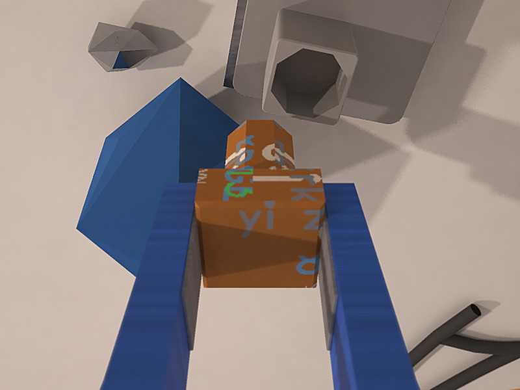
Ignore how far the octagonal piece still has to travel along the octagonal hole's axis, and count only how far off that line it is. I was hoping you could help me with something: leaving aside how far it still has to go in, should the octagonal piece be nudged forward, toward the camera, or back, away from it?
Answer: forward
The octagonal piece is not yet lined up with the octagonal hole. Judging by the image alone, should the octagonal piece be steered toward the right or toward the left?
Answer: Toward the right
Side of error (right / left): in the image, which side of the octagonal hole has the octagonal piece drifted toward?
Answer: Left
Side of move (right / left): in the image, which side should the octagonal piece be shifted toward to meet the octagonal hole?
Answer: Right
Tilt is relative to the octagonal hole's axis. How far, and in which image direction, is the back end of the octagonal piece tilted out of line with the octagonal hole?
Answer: 2° to the right
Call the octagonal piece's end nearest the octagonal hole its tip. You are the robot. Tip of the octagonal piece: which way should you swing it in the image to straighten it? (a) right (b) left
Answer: a
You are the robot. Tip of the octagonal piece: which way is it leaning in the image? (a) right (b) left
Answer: b
